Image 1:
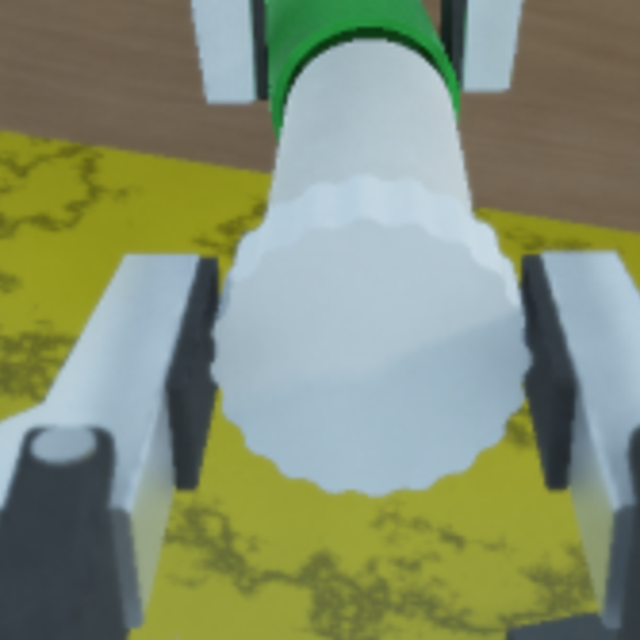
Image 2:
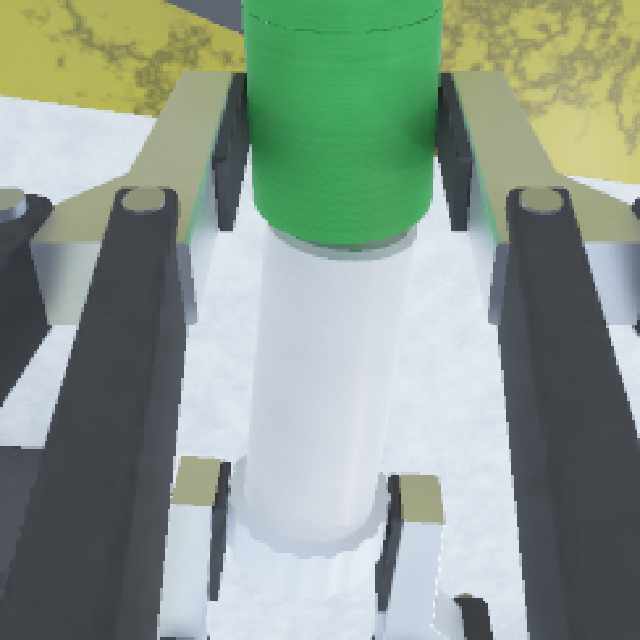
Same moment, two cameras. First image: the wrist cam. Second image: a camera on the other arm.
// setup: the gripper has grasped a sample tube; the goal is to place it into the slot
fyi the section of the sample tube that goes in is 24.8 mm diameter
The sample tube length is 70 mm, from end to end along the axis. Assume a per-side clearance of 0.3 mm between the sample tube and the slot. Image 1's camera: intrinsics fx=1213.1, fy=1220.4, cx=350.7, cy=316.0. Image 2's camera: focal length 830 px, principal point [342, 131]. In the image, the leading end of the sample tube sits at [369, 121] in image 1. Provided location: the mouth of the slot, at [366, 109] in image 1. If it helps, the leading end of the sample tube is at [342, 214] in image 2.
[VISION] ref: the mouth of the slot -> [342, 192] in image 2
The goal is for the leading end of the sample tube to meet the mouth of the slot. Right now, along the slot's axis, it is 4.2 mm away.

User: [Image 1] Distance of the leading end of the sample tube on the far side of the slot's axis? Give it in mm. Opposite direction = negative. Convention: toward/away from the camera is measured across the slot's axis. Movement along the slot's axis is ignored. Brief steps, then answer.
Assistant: Image 1: tip at [369, 121], slot at [366, 109]
Image 2: tip at [342, 214], slot at [342, 192]
Let g be the gap along the axis, d the offset away from image 1's camera, and s the offset to the right in image 1
s ≈ 0.0 mm
In image 1 it looks 1.7 mm out along the axis: 0.4 g + 0.92 d = 1.7
In image 2 it looks 3.6 mm out along the axis: 0.85 g - 0.5 d + 0.13 s = 3.6
Solving: g = 4.2 mm, d = 0.0 mm
Answer: 0.0

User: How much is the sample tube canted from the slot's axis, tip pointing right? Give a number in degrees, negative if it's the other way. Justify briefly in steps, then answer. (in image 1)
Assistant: Tip at [369, 121]
50 mm back along its center line: [370, 272]
If it were straight, that would be at [416, 297]
The difference has a component of 38.4 px left
At about 8.94 px/mm, that's 38.4 / 8.94 = 4.3 mm
Its rear end leans asin(4.3 / 50) = 5° that way, so its tip points right
Answer: 5

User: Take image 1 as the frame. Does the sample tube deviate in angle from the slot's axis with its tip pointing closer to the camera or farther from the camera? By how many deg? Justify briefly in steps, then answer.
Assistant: Tip at [369, 121]
50 mm back along its center line: [370, 272]
If it were straight, that would be at [416, 297]
The difference has a component of 34.2 px closer to the camera
At about 7.66 px/mm, that's 34.2 / 7.66 = 4.5 mm
Its rear end leans asin(4.5 / 50) = 5° that way, so its tip points farther from the camera
Answer: farther, 5°
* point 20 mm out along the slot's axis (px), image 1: [381, 166]
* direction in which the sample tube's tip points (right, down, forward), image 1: [0.01, -0.48, 0.88]
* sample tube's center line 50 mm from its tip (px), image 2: [314, 449]
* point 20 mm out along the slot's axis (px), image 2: [342, 292]
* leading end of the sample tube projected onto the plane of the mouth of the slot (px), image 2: [342, 192]
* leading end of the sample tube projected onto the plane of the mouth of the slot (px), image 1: [366, 109]

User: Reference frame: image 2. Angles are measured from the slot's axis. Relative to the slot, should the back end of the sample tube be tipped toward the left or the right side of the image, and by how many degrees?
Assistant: Toward the right side, 6 degrees

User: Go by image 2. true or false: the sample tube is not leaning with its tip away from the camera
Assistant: false
